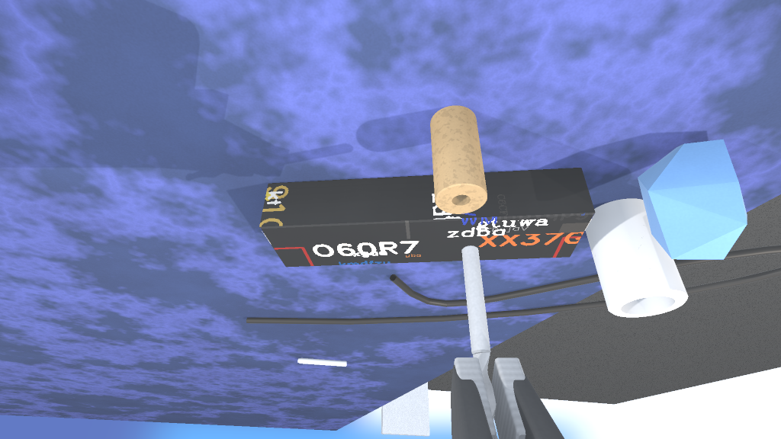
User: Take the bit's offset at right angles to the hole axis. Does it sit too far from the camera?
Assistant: Yes.

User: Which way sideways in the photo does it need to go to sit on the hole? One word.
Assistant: left
